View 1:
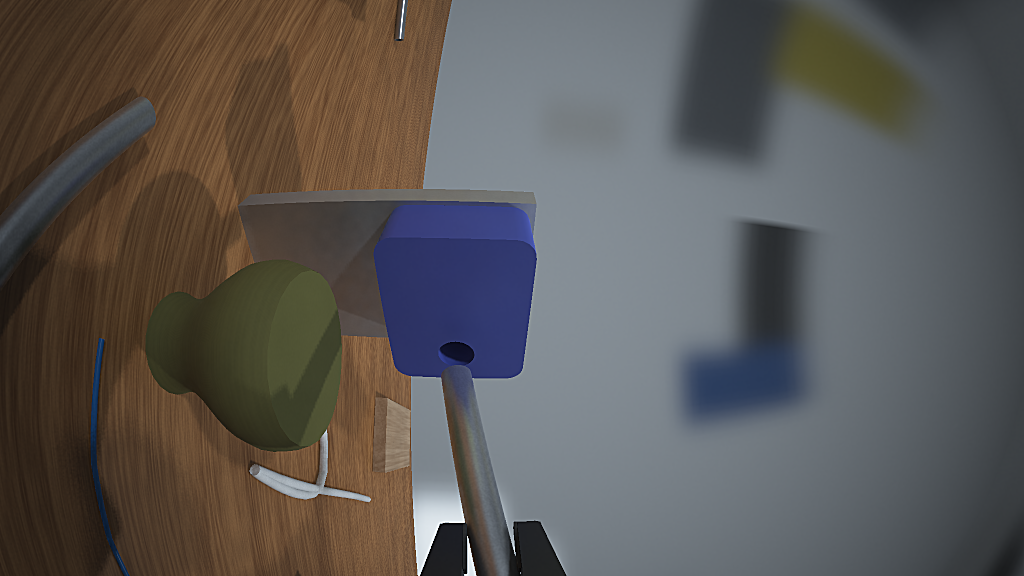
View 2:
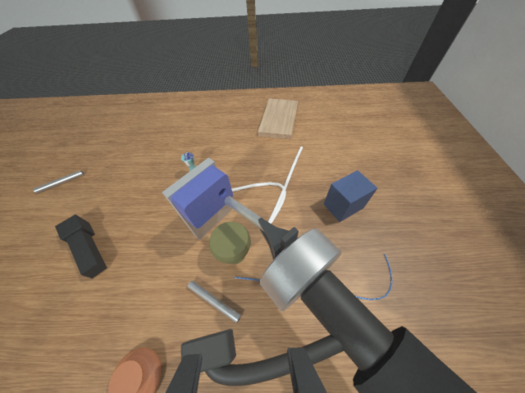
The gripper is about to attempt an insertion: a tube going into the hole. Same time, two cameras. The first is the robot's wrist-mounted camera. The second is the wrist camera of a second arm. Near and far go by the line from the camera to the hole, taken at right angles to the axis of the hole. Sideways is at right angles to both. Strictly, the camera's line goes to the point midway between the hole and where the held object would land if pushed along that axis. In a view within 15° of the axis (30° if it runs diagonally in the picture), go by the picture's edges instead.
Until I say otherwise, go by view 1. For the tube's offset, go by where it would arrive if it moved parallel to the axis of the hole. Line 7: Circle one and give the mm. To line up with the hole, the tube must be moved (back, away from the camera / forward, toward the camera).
Back, away from the camera, 4.1 mm
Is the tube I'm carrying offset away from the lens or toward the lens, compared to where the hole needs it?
It's offset toward the lens.
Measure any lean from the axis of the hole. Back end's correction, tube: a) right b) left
b
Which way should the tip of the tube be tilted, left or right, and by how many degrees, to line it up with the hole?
Right, 10 degrees
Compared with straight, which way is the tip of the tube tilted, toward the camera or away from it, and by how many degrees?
Away from the camera, 2°
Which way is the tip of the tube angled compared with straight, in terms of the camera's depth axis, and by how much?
Away from the camera, 2°
